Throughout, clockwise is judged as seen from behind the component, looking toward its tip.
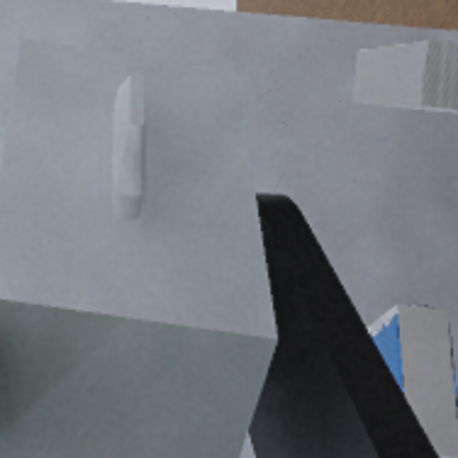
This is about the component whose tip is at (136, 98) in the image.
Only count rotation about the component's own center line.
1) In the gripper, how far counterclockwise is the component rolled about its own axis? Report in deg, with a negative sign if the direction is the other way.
10
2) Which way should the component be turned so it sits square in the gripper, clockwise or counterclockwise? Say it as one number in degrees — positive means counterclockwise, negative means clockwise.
-10
